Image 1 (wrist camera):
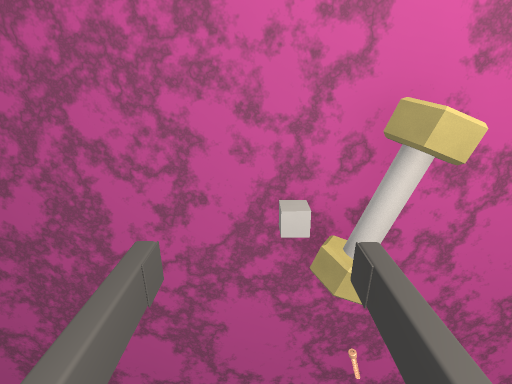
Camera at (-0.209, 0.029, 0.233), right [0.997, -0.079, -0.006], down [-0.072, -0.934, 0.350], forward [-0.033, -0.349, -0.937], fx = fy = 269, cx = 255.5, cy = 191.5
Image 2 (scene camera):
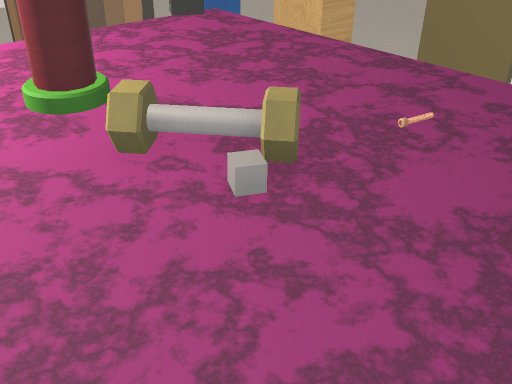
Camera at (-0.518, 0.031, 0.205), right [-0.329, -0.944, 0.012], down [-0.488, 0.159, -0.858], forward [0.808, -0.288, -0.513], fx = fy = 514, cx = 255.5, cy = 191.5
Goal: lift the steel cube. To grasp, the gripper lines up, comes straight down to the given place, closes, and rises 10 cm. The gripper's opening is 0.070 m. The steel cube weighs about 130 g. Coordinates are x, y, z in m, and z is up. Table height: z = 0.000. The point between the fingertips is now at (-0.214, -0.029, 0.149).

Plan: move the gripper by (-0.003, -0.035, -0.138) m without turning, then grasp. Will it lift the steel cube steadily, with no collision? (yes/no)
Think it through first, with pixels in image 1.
Open fingertips: (217, 203) and (296, 203)
Their height above the table: 0.011 m
Way in: a finger hits the steel cube at (298, 211).
Answer: no

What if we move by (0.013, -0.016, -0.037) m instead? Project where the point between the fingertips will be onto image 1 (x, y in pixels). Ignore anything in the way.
(285, 243)

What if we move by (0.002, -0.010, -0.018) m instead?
(263, 256)

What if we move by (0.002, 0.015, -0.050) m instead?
(259, 179)

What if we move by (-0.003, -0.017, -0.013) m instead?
(252, 277)

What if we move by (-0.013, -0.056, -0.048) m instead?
(243, 292)

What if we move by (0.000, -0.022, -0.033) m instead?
(260, 259)

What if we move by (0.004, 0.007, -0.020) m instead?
(265, 219)
